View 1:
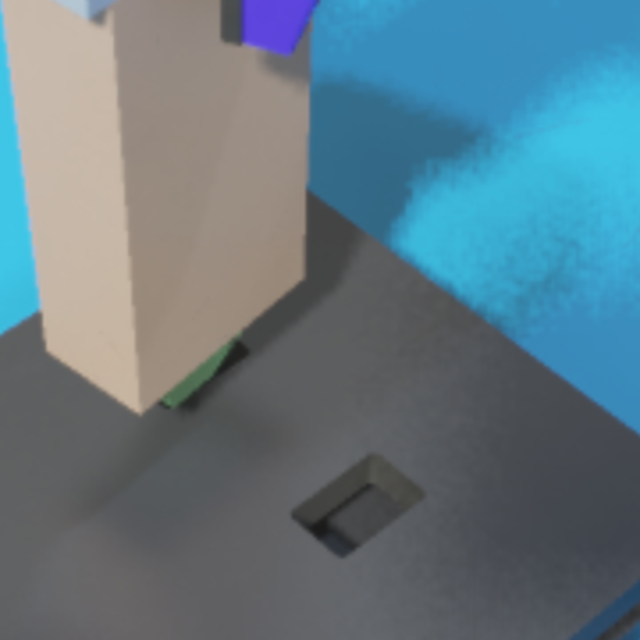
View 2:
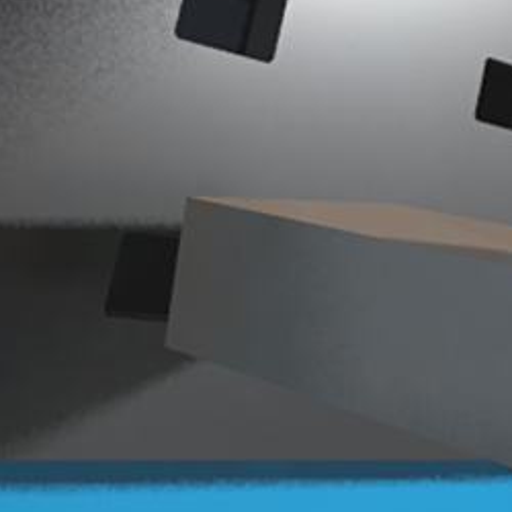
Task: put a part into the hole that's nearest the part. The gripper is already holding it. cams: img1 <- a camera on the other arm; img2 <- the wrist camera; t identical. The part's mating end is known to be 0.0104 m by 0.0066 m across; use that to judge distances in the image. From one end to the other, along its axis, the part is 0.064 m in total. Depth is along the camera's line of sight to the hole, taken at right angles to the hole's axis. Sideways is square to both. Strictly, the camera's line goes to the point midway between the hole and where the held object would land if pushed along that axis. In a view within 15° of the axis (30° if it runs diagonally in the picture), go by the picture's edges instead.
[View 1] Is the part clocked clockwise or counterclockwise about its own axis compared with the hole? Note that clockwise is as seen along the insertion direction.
Counterclockwise
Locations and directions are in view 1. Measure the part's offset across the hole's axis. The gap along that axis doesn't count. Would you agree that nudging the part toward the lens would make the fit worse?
Yes
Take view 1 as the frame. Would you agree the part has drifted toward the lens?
Yes
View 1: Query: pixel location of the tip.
(179, 381)
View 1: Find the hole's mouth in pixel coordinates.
(186, 361)
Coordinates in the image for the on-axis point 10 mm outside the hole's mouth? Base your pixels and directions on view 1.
(183, 283)
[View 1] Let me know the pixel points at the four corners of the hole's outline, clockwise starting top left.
(118, 369), (204, 312), (253, 352), (167, 411)
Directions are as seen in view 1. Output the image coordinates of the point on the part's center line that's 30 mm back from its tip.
(168, 119)
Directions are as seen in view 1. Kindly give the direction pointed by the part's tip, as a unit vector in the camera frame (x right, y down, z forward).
[0.01, 0.58, 0.82]
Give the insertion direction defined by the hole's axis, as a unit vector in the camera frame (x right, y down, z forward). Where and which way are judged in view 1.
[0.01, 0.58, 0.82]
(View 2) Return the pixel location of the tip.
(223, 252)
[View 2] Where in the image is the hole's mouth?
(168, 279)
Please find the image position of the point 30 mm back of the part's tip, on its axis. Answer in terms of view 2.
(480, 318)
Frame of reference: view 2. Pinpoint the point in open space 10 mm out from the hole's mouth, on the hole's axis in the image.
(242, 300)
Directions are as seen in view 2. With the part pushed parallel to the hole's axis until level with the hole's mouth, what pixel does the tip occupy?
(209, 249)
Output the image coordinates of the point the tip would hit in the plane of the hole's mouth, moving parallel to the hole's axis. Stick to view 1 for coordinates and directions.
(180, 396)
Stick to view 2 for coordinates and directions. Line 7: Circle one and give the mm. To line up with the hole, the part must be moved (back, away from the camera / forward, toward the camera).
Forward, toward the camera, 2.9 mm
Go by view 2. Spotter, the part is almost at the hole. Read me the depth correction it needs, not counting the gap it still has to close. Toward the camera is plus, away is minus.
+2.9 mm
